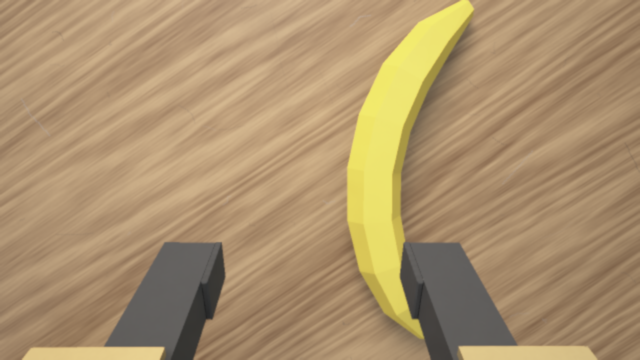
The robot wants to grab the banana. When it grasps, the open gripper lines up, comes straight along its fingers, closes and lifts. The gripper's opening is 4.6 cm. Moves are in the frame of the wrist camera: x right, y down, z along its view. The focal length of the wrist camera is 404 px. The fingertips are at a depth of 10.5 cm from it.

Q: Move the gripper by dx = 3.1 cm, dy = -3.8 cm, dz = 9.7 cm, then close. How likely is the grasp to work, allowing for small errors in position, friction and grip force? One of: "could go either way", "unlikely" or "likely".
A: could go either way
